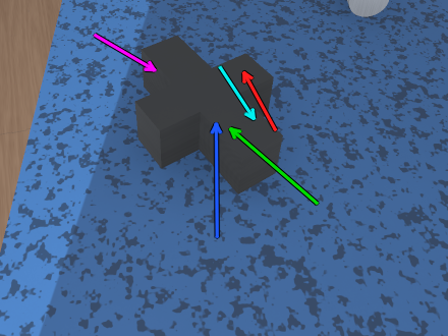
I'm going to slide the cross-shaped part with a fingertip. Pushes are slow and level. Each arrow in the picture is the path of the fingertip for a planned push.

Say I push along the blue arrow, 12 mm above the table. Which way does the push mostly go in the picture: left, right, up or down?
up

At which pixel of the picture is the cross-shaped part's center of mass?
[205, 108]

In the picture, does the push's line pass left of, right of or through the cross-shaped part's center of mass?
Right of it

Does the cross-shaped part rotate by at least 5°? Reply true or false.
true
